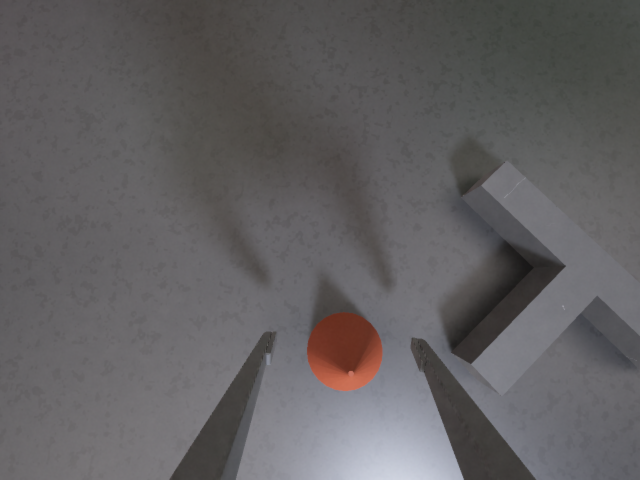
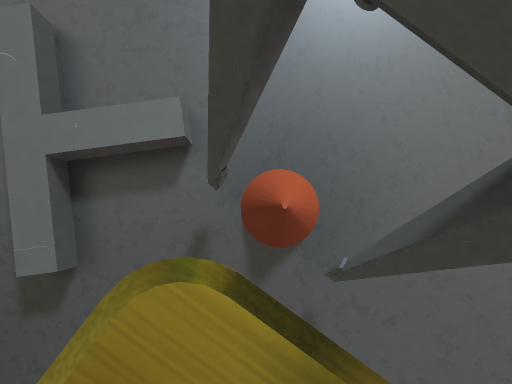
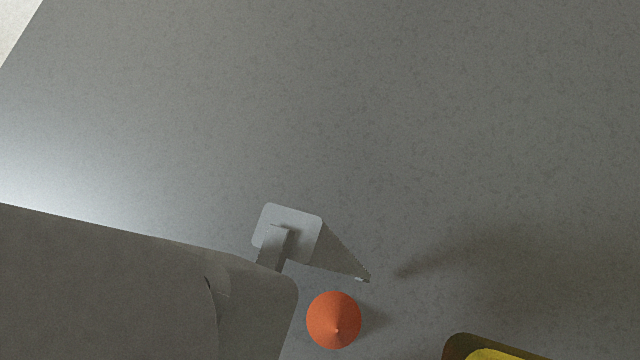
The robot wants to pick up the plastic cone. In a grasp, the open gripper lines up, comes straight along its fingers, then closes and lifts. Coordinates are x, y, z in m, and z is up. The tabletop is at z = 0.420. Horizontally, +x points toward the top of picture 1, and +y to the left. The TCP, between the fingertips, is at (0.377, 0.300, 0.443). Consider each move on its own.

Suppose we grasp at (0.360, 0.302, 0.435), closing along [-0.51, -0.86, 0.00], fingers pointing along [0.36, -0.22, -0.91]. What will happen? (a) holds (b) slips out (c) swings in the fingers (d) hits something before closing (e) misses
b

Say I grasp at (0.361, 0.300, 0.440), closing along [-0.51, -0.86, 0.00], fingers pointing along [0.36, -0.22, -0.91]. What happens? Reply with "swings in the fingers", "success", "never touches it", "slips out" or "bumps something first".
slips out

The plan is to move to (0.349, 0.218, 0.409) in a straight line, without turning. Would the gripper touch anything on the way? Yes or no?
Yes
